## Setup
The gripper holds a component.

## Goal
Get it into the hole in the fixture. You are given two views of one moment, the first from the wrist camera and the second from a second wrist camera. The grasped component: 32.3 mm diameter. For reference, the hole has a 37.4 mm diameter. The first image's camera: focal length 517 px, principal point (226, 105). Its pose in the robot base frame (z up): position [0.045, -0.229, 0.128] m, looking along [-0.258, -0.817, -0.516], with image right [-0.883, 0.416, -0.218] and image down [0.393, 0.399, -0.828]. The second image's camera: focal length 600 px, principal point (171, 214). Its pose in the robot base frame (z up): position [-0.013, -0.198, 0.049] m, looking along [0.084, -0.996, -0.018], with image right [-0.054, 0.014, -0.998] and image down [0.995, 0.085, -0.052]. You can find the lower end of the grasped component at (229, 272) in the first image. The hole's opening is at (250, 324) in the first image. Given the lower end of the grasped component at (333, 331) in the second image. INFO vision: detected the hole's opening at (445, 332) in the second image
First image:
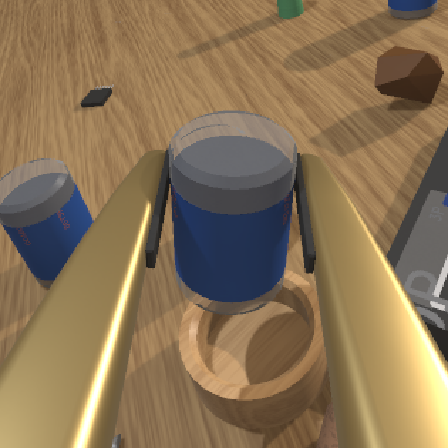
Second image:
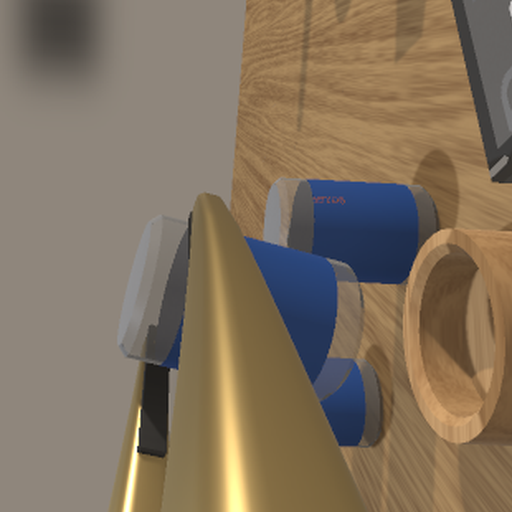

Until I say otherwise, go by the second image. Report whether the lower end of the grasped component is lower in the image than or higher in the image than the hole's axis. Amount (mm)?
lower, 1.2 mm
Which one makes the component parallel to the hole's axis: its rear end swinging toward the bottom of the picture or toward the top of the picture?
down
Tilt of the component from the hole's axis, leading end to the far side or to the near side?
far side
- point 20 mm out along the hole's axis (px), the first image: (238, 284)
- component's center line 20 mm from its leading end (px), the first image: (231, 223)
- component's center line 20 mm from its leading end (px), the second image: (252, 311)
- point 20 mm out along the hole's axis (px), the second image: (359, 328)
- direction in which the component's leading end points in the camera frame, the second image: [0.96, 0.25, 0.13]
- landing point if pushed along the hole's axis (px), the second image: (444, 337)
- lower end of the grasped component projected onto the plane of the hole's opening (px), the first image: (247, 325)
